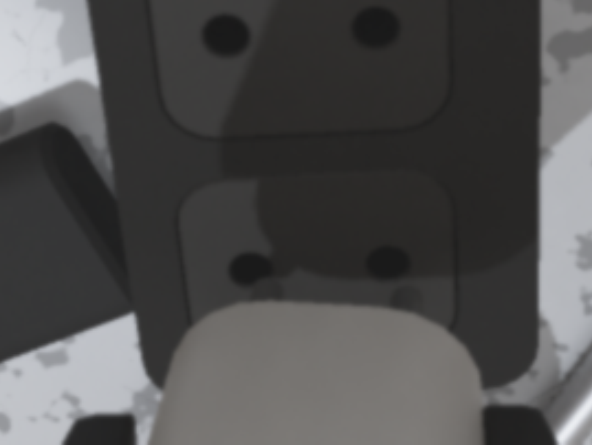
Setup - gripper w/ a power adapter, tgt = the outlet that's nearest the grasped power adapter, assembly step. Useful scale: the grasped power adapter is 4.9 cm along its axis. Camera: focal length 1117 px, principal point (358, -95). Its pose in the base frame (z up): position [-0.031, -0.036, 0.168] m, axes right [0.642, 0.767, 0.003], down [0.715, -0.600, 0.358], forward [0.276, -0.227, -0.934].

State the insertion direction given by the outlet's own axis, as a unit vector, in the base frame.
[0.00, 0.00, -1.00]

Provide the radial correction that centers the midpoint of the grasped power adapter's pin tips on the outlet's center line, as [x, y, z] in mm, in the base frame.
[-2.8, -1.0, 0.0]

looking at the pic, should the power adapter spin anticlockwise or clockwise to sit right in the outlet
anticlockwise

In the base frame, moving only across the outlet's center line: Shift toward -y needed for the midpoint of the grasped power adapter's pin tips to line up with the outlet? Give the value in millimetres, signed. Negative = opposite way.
+1

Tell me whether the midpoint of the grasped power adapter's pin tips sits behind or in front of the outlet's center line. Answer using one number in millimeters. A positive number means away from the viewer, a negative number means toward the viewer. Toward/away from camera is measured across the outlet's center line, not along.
+1

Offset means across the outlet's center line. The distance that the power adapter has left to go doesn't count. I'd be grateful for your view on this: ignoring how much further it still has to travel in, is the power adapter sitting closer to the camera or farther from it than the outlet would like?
farther

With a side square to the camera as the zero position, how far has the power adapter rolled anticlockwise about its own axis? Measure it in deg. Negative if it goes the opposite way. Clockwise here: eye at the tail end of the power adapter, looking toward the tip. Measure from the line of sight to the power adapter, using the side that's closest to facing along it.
+6

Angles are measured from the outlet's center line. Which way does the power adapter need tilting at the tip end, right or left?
Left

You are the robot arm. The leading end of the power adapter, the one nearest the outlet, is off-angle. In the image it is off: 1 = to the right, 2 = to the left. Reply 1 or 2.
1

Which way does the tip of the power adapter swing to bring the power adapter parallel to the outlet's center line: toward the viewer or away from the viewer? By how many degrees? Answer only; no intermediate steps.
0 deg

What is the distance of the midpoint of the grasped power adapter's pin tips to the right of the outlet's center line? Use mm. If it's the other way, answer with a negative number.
+3

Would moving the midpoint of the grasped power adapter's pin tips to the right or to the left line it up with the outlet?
Left

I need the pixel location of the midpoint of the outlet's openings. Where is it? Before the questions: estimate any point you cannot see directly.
(319, 267)

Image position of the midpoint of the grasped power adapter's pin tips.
(337, 292)

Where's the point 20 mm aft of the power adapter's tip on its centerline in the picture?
(323, 406)

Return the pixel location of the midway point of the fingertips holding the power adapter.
(309, 429)

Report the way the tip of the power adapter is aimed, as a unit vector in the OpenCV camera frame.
[0.07, -0.36, 0.93]

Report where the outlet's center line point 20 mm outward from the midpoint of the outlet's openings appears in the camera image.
(314, 376)

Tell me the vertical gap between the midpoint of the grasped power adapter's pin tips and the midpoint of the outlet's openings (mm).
3 mm

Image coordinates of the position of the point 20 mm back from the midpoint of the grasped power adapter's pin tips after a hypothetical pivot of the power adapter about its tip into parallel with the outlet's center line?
(335, 406)

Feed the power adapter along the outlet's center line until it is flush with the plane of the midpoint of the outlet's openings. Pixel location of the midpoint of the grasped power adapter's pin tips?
(338, 276)

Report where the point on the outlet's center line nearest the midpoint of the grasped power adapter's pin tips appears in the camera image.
(318, 283)
